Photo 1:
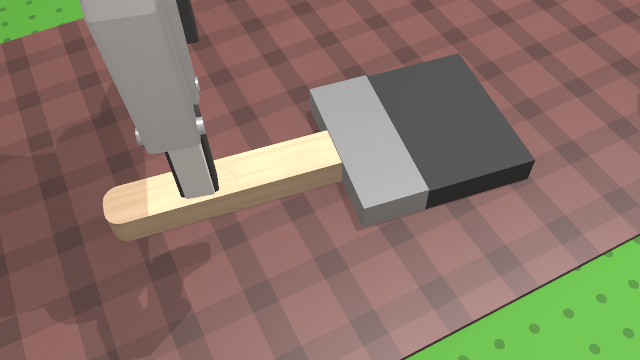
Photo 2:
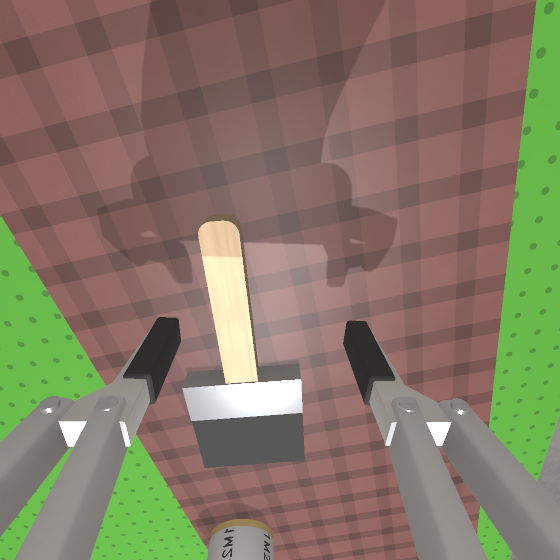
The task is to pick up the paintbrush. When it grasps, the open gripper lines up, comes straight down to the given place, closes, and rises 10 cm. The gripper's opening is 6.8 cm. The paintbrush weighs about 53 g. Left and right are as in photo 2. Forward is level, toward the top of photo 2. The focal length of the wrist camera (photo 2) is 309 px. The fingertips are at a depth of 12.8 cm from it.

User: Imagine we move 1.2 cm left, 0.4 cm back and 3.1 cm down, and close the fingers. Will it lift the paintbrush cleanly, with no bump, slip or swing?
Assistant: Yes

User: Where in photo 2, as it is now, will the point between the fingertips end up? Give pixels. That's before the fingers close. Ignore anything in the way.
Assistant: (240, 302)

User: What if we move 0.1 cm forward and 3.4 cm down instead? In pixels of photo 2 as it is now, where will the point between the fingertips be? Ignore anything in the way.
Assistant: (264, 290)

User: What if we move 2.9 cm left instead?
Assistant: (193, 332)

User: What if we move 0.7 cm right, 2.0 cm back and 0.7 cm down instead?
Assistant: (279, 359)

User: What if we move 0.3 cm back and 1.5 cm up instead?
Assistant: (263, 360)
